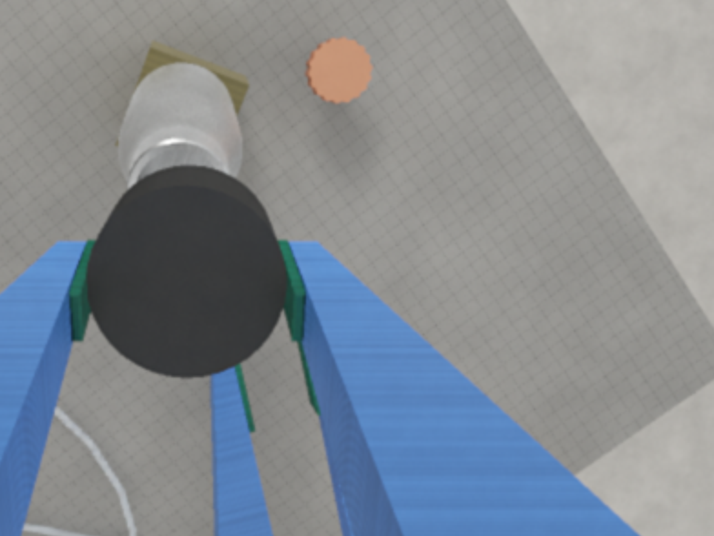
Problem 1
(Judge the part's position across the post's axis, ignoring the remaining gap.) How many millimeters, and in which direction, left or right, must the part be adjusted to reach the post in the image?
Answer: 3 mm, left
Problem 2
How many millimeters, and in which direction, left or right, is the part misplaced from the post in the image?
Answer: 3 mm, right
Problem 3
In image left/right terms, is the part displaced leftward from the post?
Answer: No
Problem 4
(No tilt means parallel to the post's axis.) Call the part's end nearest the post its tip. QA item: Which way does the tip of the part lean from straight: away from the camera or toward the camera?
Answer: The tip leans 6.5° away from the camera.
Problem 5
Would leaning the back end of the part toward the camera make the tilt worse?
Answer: Yes
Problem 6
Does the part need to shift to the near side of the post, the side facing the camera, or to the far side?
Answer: far
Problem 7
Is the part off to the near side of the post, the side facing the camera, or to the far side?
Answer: near
